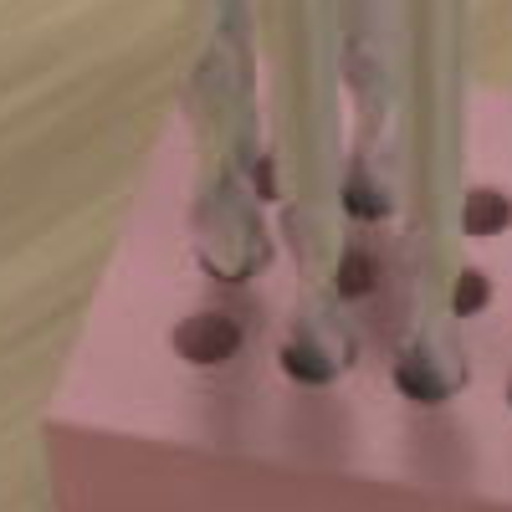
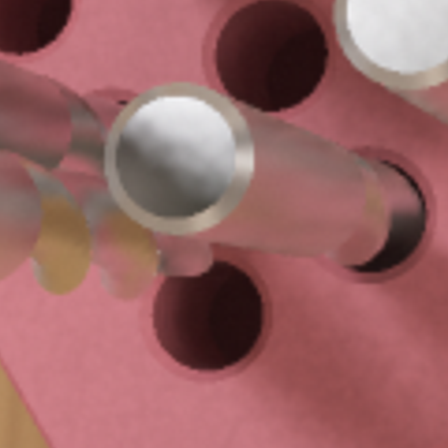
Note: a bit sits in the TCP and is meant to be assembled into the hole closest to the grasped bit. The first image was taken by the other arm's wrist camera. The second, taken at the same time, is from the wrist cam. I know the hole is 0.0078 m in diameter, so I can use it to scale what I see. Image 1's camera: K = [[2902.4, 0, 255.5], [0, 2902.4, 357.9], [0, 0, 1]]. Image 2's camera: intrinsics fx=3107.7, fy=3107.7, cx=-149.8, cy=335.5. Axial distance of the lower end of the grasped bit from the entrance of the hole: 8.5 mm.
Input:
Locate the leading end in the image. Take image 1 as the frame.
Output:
[220, 255]
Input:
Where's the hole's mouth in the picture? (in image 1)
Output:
[205, 333]
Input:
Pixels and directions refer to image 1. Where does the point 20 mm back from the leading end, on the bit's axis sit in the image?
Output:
[211, 124]
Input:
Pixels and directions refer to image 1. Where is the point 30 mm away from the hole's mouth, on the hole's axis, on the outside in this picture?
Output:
[188, 140]
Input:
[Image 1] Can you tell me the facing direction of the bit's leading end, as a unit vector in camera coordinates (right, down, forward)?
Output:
[0.04, 0.66, 0.75]
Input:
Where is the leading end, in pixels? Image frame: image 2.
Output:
[160, 249]
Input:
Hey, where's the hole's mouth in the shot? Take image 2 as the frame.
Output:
[205, 314]
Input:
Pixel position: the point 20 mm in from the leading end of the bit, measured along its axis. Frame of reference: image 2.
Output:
[94, 237]
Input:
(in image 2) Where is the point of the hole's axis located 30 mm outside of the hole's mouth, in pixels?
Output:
[108, 308]
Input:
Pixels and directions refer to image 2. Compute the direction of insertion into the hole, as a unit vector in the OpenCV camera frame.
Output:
[0.30, 0.01, 0.95]
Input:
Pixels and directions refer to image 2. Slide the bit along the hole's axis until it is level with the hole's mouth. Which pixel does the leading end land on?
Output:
[186, 253]
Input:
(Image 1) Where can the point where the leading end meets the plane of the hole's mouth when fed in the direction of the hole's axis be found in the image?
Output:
[224, 307]
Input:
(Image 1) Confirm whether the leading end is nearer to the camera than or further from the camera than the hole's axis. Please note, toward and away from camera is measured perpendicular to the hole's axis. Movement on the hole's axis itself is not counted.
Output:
further
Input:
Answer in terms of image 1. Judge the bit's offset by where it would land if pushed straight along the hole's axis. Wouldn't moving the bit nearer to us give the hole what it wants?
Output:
Yes
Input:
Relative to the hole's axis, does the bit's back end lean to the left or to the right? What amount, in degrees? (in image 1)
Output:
0.4° right
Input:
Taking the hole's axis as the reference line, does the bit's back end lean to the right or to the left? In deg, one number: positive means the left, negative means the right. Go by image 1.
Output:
-0.4
